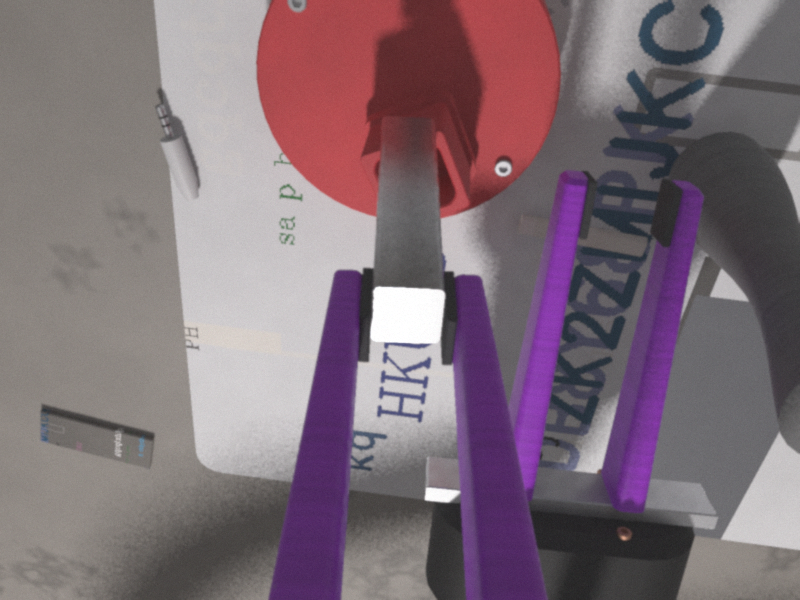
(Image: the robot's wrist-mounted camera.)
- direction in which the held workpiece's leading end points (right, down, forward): [0.01, -0.64, 0.77]
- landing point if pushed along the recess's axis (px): (408, 134)
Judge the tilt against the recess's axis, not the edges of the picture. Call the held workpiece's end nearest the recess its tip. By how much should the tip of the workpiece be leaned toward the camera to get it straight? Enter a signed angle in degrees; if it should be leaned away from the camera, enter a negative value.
-4°
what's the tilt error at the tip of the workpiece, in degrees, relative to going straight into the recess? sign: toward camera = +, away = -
+4°
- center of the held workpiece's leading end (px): (407, 140)
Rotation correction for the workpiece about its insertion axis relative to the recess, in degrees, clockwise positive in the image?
-24
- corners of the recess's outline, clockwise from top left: (370, 162), (435, 140), (459, 201), (396, 220)
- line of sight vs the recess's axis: 26°
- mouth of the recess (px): (415, 182)
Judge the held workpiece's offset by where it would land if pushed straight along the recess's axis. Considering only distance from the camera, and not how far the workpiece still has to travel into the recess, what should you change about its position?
Move it farther from the camera
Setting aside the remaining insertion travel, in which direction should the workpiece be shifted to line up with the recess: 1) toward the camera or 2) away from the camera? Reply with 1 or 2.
2
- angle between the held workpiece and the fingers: 0°
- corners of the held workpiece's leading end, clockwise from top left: (382, 115), (435, 118), (431, 164), (380, 162)
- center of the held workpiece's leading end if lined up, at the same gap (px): (414, 188)
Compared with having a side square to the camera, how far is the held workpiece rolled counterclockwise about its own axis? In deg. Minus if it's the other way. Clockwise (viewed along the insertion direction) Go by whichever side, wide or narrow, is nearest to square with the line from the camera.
-3
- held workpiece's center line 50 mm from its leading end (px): (407, 231)
